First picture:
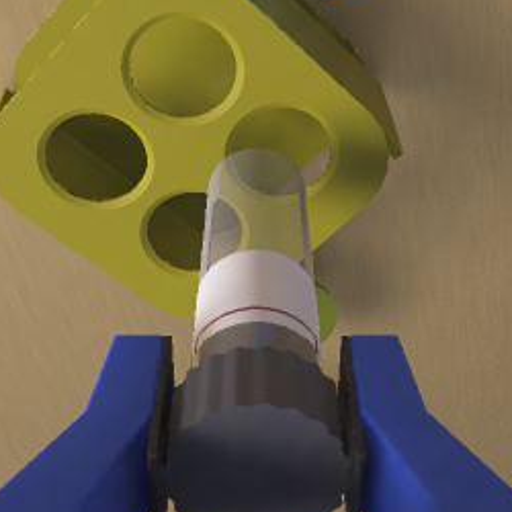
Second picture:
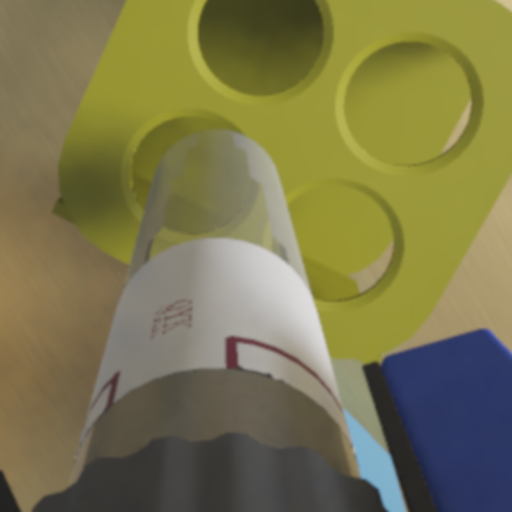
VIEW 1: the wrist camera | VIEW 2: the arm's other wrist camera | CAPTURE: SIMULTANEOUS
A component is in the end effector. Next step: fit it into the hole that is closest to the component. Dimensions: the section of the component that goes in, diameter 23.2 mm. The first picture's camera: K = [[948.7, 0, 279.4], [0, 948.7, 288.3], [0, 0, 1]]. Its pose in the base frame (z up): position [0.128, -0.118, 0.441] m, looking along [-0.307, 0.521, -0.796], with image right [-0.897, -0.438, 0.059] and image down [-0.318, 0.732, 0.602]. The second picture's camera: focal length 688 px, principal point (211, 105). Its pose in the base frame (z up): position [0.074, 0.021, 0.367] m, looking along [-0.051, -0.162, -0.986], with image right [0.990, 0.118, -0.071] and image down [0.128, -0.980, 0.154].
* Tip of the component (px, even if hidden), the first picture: (256, 191)
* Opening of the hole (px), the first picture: (281, 155)
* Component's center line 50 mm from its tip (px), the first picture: (256, 305)
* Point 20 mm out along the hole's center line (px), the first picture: (286, 196)
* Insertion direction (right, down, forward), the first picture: [-0.06, -0.60, 0.80]
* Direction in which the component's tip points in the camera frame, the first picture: [-0.02, -0.53, 0.85]
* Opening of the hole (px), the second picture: (189, 177)
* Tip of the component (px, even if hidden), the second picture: (216, 189)
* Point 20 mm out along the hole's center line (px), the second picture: (178, 205)
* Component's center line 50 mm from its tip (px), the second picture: (216, 341)
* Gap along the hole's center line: 17.1 mm
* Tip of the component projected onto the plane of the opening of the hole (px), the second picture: (221, 166)
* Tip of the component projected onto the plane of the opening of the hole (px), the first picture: (254, 156)
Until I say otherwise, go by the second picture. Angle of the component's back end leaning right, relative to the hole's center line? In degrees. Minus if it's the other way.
+5
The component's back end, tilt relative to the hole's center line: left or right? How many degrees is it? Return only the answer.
Right, 5°
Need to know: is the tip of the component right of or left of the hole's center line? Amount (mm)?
Right, 5.6 mm
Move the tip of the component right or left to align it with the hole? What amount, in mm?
Left, 5.6 mm
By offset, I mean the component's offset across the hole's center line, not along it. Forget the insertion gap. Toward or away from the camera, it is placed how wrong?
Too much toward the camera
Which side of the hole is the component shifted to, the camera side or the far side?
The camera side, 4.2 mm.
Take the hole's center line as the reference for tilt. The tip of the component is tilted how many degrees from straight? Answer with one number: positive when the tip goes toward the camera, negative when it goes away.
+3°
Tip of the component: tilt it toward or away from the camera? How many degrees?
Away, 3°
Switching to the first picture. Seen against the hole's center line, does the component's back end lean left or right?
Left
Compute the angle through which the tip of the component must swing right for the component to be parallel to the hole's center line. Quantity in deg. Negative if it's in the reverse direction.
-2
